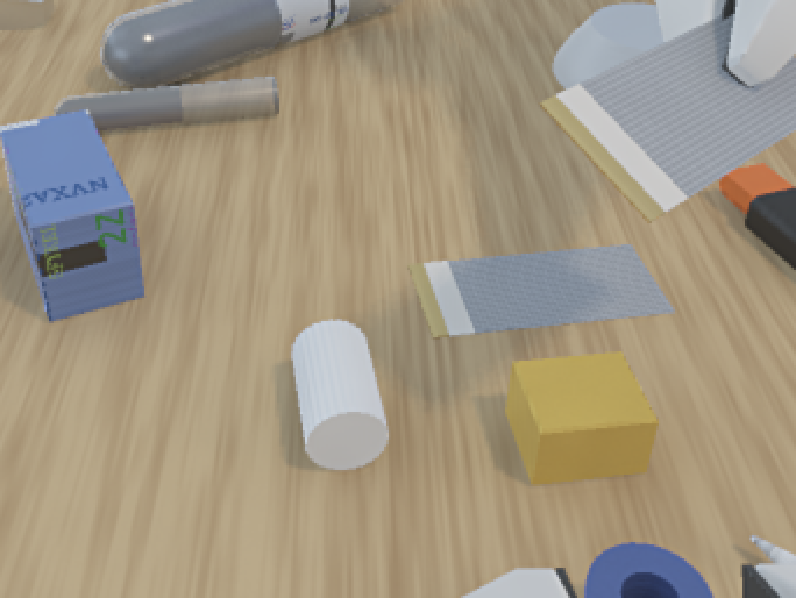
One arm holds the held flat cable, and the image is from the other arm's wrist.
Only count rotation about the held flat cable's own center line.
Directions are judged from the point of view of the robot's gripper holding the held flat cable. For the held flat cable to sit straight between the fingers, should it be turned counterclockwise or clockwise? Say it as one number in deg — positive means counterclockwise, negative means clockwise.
21.3
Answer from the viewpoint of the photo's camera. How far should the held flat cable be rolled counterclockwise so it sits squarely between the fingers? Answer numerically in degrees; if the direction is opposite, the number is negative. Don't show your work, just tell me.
-21.3
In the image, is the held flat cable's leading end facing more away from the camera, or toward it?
toward
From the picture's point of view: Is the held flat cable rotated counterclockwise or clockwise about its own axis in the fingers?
counterclockwise
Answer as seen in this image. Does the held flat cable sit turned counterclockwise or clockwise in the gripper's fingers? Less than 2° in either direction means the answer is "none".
counterclockwise
